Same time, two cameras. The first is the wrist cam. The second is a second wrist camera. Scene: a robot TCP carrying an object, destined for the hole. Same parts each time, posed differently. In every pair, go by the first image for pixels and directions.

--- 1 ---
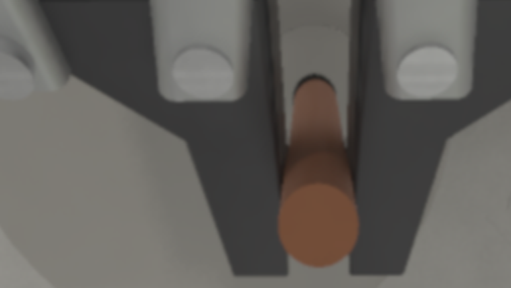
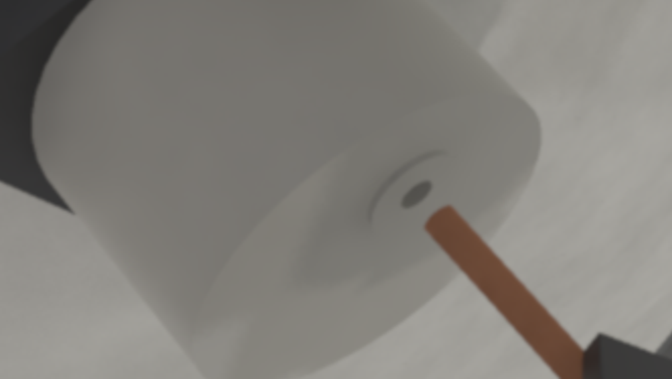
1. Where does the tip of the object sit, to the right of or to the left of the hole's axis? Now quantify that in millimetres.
0.1 mm right
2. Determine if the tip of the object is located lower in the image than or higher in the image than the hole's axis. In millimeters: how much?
0.0 mm
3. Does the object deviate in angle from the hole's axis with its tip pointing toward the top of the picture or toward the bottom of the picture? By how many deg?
0°
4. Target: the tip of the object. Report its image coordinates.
(315,105)
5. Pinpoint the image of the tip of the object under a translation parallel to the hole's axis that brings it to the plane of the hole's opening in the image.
(315,99)

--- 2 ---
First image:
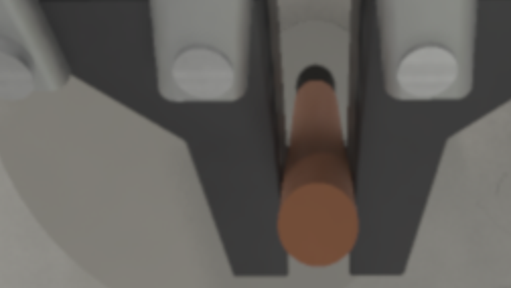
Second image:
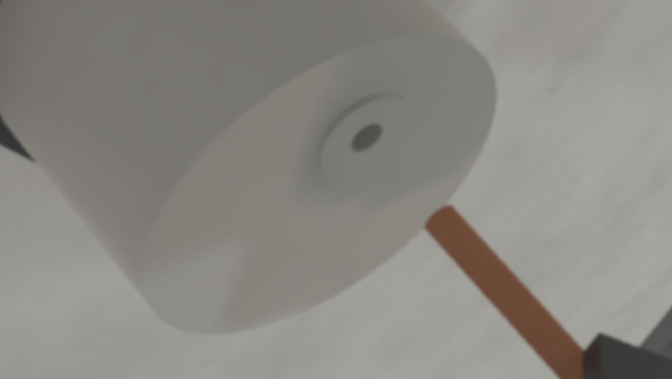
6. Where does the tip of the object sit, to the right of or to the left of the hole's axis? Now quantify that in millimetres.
0.0 mm
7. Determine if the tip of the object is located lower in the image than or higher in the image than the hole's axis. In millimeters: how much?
0.0 mm
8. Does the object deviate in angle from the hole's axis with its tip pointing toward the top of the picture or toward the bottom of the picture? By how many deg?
0°
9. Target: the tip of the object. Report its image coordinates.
(316,105)
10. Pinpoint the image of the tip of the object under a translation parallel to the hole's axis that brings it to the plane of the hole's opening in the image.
(315,87)

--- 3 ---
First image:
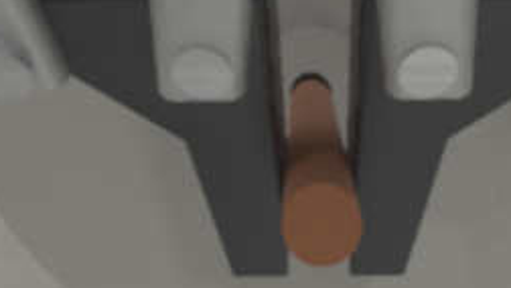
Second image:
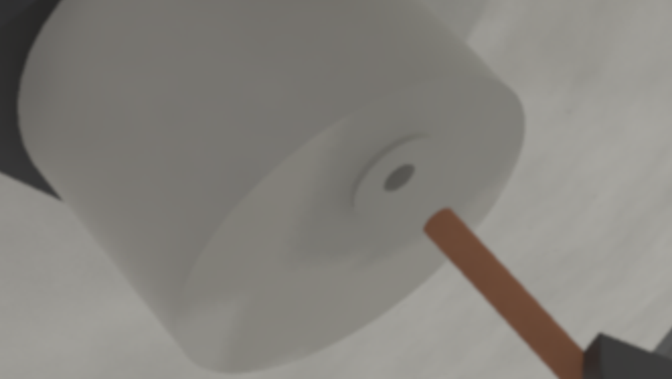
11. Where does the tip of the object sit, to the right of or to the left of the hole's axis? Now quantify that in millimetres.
0.0 mm
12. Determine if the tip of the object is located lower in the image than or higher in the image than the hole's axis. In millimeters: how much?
0.2 mm higher
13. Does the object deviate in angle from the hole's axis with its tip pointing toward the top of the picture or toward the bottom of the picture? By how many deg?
0°
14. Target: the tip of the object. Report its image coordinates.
(311,105)
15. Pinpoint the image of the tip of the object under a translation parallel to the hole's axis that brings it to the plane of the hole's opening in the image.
(311,95)

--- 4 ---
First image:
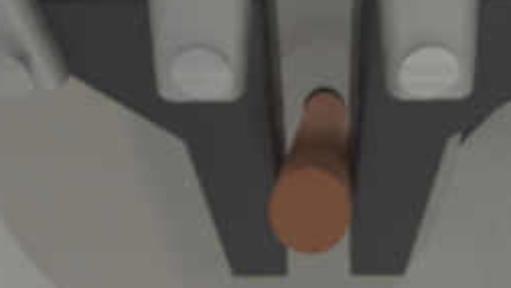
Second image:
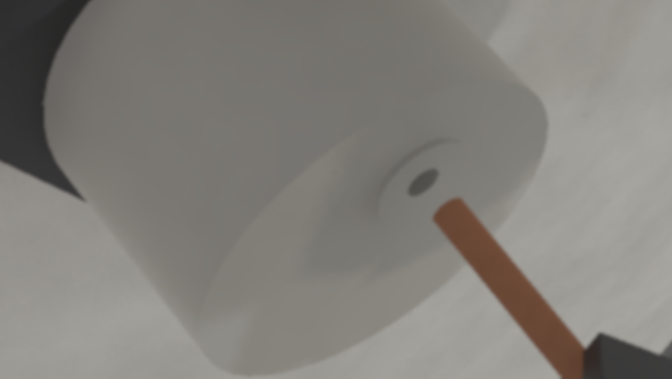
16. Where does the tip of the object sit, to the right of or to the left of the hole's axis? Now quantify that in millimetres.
0.0 mm
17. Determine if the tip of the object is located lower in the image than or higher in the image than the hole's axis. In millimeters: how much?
0.0 mm
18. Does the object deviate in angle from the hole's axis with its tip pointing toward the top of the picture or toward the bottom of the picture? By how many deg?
1° down
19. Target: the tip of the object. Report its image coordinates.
(325,117)
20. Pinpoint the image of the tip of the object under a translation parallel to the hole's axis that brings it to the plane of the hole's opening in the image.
(324,111)

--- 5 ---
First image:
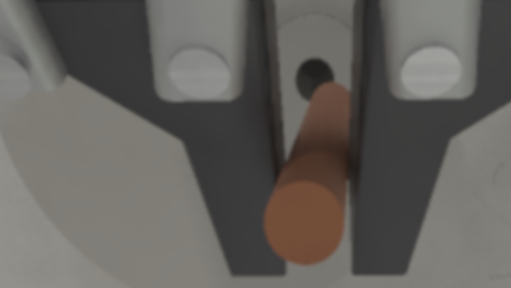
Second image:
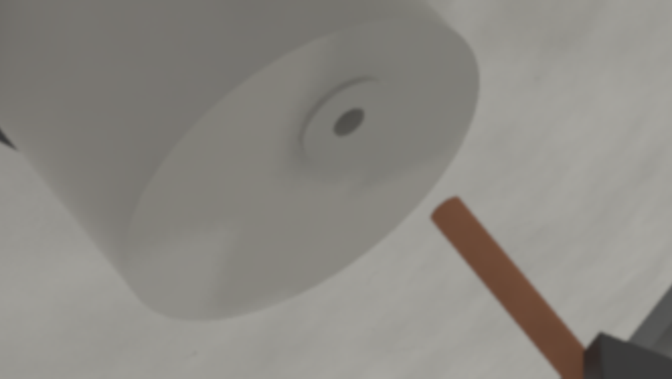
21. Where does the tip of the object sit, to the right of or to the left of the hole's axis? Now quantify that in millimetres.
2.7 mm right
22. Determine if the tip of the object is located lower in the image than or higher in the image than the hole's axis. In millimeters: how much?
0.4 mm lower
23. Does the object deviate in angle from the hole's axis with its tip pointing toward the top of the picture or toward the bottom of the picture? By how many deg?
1° down
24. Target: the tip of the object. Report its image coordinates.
(332,107)
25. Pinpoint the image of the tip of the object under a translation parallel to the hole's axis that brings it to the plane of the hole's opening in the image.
(329,83)

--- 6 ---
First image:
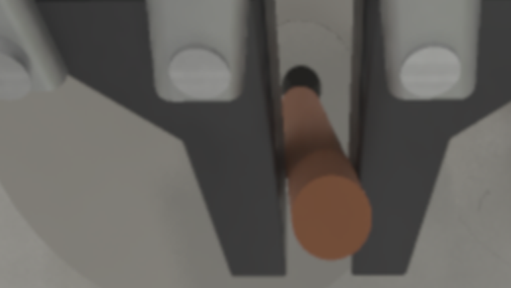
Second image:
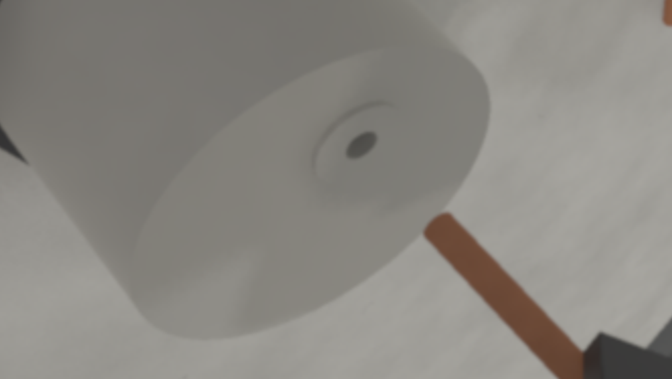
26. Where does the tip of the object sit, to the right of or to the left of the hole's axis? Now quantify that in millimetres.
0.1 mm right
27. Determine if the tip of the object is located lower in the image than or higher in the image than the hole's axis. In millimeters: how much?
1.2 mm lower
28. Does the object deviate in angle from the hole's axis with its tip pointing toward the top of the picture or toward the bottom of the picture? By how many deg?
0°
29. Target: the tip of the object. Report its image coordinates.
(300,112)
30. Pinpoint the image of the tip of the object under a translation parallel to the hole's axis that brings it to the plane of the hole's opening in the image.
(302,96)
